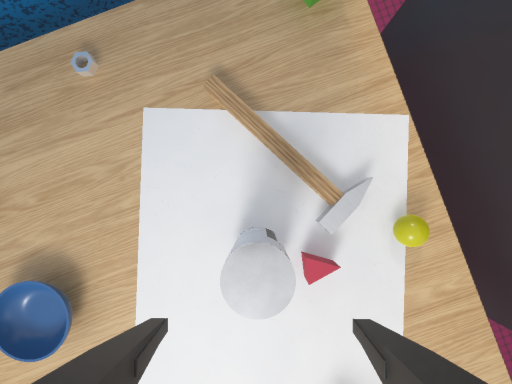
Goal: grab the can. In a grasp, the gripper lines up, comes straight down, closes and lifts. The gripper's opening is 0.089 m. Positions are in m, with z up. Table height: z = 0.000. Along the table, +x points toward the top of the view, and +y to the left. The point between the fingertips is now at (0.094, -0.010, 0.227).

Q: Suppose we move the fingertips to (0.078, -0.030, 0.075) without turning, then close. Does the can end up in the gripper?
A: No

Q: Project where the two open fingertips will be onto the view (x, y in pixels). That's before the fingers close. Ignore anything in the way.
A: (236, 270) and (322, 270)

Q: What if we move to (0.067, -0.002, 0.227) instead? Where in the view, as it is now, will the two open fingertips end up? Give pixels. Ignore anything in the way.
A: (153, 378) and (337, 379)

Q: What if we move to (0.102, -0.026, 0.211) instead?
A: (208, 294) and (373, 295)

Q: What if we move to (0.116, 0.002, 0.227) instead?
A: (144, 278) and (327, 279)

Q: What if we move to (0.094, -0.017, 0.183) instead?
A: (202, 292) and (340, 292)
